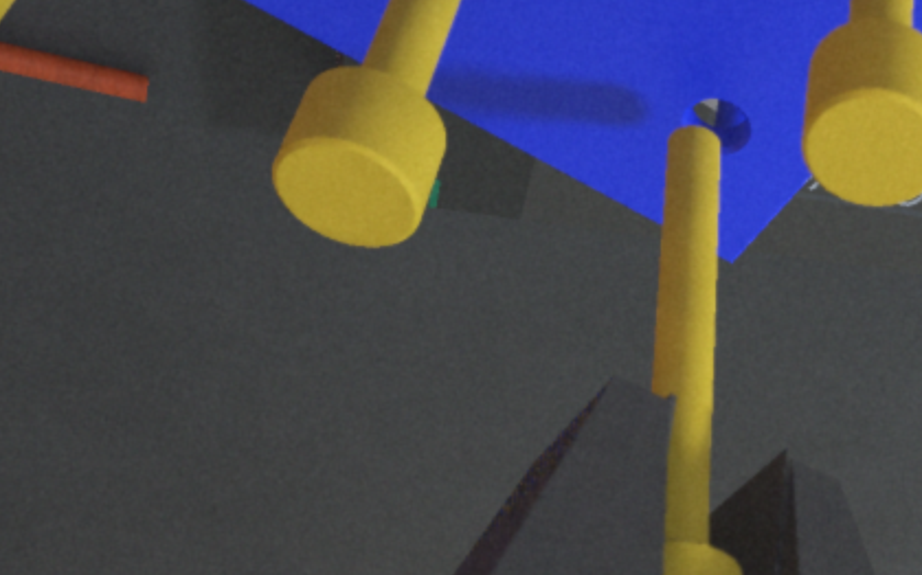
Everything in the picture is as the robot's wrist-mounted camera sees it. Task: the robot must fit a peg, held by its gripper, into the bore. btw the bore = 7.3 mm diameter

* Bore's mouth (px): (716,126)
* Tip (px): (694,145)
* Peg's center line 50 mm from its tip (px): (677,494)
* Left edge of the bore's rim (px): (687,120)
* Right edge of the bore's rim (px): (745,133)
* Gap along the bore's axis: 5.9 mm
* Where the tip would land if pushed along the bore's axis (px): (699,114)
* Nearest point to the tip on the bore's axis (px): (711,157)
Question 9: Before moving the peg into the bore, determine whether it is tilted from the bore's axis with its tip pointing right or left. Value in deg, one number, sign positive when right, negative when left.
-5
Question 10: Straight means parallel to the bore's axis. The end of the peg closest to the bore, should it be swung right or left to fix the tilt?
It should be swung right.
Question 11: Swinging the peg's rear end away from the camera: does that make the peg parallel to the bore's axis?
No
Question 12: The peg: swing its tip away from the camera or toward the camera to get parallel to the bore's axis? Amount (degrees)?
Away, 3 degrees
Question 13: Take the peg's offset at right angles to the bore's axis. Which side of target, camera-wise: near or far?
Near.
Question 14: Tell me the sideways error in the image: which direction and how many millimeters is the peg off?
Left, 2.3 mm
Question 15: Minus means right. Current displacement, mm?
2.3 mm
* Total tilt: 6 degrees
